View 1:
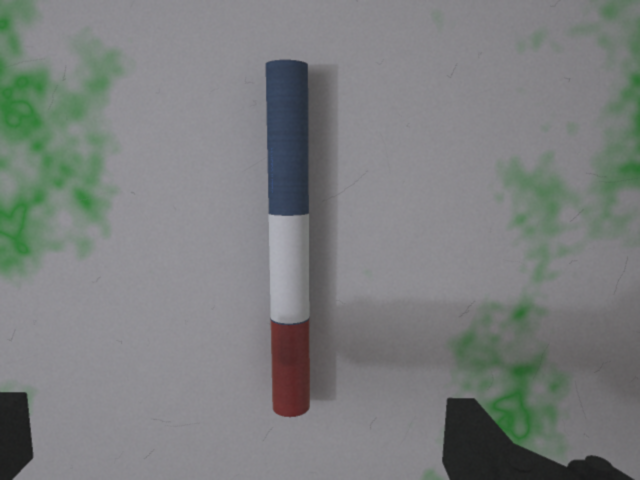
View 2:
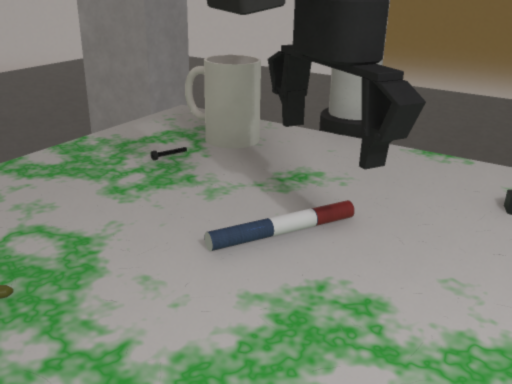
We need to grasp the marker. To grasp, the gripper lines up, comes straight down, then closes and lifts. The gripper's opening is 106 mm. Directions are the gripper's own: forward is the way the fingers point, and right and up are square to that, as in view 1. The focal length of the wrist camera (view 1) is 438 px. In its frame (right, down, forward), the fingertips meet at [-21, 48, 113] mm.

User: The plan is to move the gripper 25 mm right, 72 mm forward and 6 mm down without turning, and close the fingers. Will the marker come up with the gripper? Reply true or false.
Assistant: true

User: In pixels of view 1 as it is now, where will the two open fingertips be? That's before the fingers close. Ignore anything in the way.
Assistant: [200, 338] and [452, 342]

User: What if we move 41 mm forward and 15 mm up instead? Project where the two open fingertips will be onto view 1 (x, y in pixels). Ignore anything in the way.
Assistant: [102, 315] and [412, 320]
